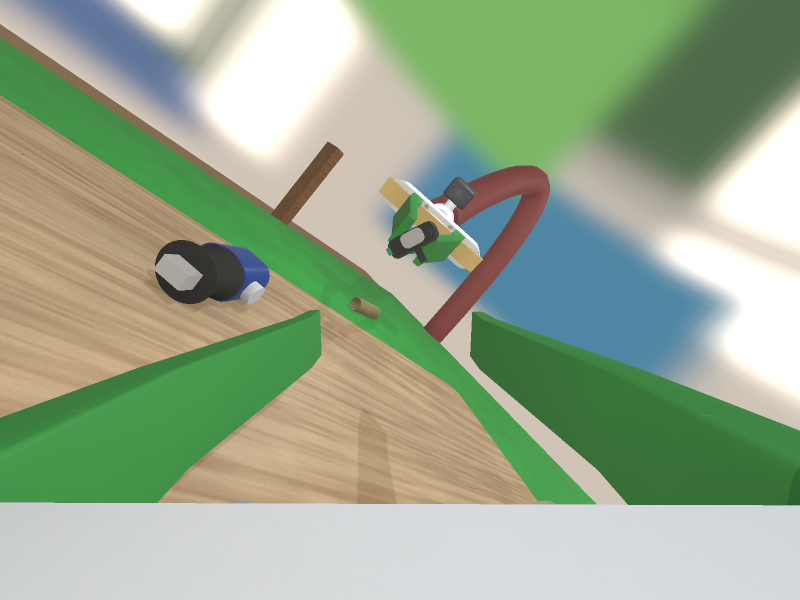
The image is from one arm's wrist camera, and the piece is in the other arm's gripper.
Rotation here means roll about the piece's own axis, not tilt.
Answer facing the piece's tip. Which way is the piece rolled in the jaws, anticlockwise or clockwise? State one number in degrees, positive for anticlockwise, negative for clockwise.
-22
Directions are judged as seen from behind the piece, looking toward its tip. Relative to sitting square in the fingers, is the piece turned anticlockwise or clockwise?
Anticlockwise
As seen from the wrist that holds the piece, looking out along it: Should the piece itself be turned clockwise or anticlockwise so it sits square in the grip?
Clockwise
